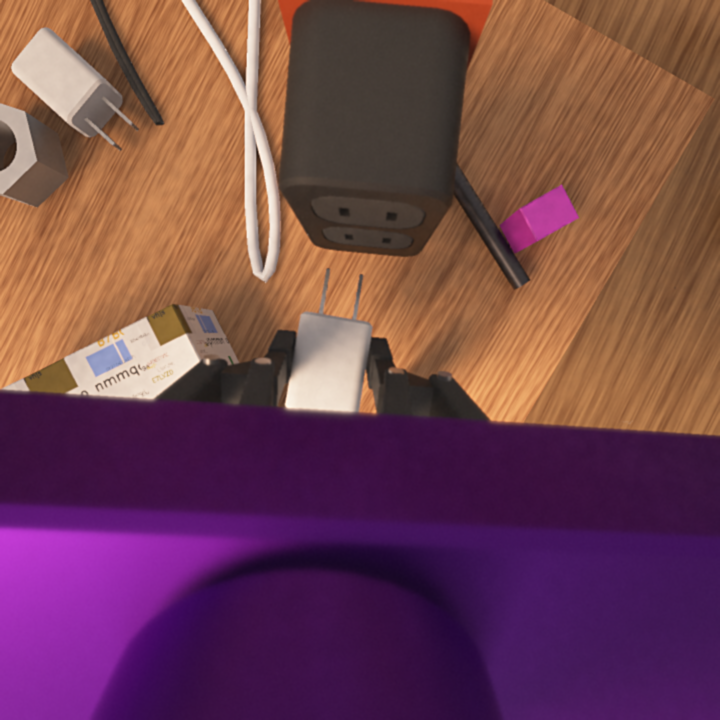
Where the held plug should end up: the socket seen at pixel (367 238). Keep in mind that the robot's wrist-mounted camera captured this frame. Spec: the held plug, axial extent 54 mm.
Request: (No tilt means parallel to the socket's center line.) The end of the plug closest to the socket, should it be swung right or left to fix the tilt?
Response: It should be swung left.
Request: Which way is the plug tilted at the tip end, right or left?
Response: Right
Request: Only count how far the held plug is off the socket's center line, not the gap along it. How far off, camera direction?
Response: 19.8 mm too far from the camera.
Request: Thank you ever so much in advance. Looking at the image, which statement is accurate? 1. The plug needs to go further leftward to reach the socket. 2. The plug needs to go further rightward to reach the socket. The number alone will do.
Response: 2
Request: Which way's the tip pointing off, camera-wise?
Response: Away from the camera.
